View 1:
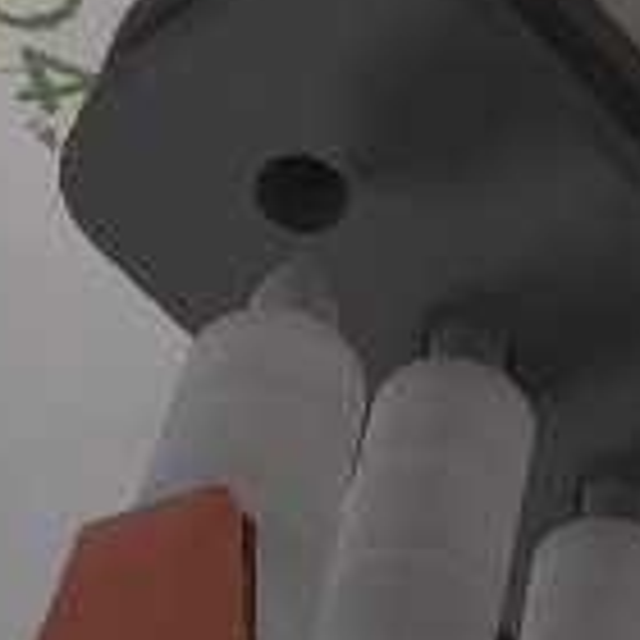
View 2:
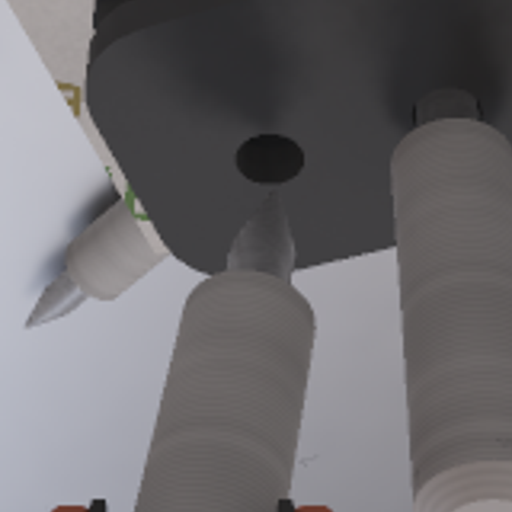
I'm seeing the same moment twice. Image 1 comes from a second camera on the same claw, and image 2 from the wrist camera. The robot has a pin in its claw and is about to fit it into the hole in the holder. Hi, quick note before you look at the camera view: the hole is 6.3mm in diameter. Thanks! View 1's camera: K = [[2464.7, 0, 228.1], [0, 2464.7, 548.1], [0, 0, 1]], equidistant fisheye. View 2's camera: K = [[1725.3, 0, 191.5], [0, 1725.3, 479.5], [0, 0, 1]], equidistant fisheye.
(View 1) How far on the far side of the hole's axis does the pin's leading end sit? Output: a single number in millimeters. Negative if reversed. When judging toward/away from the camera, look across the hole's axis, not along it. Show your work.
View 1: tip at [311, 251], hole at [301, 194]
View 2: tip at [275, 193], hole at [269, 159]
Let g be the gap along the axis, d the offset away from view 1's camera, and s the offset to the right in view 1
s ≈ 1.7 mm
In view 1 it looks 3.3 mm out along the axis: 0.61 g + 0.8 d - 0.01 s = 3.3
In view 2 it looks 0.4 mm across the axis (right is positive): 0.79 d + 0.61 s = 0.4
Solving: g = 6.5 mm, d = -0.8 mm
Final answer: -0.8

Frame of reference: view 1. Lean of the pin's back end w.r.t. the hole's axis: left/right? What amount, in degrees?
Right, 1°

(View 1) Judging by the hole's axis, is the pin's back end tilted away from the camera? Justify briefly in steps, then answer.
Tip at [311, 251]
20 mm back along its center line: [266, 415]
If it were straight, that would be at [246, 458]
The difference has a component of 43.4 px towards the camera
At about 12.86 px/mm, that's 43.4 / 12.86 = 3.4 mm
Its back end leans asin(3.4 / 20) = 10° that way, so its tip points away from the camera
Final answer: No
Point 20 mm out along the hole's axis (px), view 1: [238, 388]
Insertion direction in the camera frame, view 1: [0.21, -0.68, 0.70]
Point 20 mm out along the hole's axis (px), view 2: [270, 322]
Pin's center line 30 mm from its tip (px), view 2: [226, 434]
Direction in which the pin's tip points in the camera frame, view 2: [0.16, -0.72, 0.67]
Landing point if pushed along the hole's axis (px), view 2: [274, 144]
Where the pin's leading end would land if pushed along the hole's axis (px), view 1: [329, 193]

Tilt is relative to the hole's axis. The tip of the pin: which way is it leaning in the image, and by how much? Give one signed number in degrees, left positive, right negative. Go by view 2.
-7°

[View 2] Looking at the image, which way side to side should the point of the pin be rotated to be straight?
Left

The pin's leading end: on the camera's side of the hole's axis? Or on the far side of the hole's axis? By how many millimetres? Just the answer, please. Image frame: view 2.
Camera's side, 1.9 mm

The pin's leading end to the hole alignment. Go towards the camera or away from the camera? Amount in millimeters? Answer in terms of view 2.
Away, 1.9 mm
